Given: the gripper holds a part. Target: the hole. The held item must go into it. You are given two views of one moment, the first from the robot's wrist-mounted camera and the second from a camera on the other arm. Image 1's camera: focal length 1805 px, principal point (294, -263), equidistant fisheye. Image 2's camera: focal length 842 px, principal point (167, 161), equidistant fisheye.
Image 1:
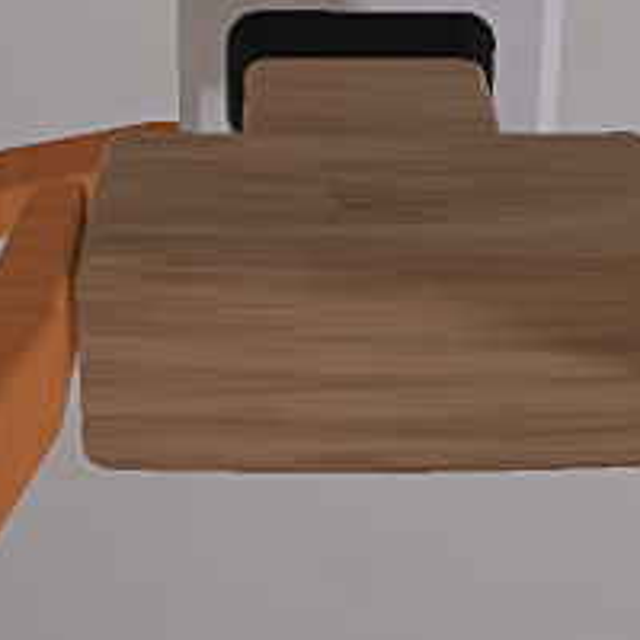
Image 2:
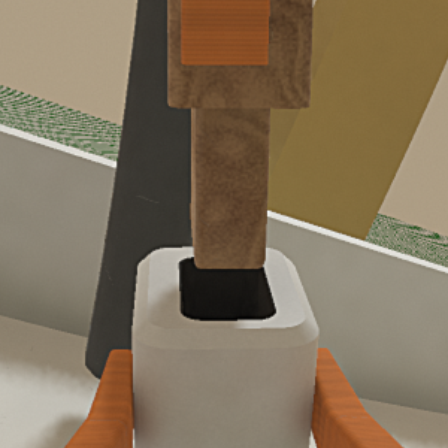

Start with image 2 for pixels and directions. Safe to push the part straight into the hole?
Yes. It's lined up and straight, so push it straight in.
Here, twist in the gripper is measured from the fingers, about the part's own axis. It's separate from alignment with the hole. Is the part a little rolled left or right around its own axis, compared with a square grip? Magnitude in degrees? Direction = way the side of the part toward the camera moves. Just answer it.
0°
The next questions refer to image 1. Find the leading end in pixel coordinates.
(363, 108)
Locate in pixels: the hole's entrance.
(360, 79)
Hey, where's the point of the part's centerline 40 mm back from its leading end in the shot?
(387, 319)
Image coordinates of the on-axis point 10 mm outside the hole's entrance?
(365, 120)
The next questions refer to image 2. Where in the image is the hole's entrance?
(224, 285)
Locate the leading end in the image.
(225, 243)
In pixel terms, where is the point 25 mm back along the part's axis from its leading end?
(228, 87)
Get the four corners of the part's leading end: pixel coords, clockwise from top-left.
(191, 222), (250, 222), (264, 268), (196, 269)
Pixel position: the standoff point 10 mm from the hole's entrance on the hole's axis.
(225, 227)
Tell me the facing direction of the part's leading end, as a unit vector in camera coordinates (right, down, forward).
[0.00, 0.97, 0.25]
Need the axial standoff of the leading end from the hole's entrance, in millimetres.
7.2 mm
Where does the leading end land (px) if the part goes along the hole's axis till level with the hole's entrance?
(224, 285)
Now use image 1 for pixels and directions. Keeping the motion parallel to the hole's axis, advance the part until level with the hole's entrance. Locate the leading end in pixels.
(360, 79)
